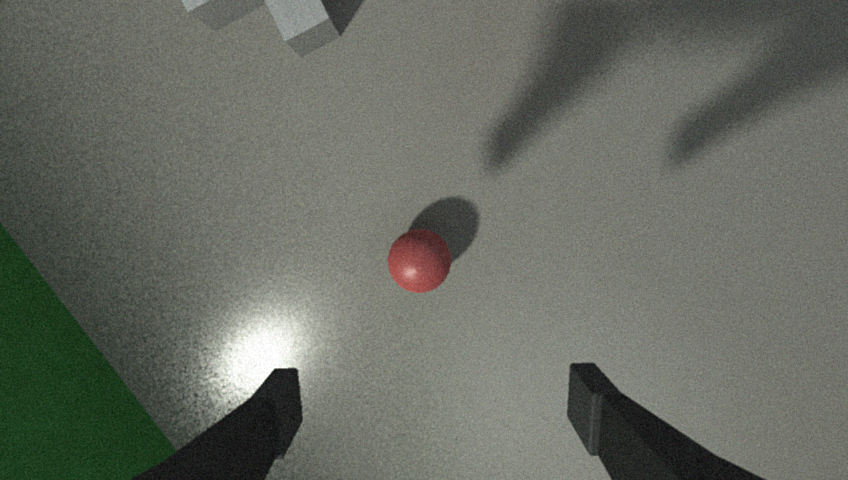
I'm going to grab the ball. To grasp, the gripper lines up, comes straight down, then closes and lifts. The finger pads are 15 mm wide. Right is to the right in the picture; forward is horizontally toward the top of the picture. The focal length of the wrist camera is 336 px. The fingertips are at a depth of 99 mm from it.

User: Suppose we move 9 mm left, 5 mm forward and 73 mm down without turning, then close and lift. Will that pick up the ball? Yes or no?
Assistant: No

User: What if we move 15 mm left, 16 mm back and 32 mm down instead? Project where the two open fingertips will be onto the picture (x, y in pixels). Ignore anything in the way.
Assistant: (297, 380) and (493, 377)

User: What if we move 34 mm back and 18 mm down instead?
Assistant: (325, 446) and (539, 444)
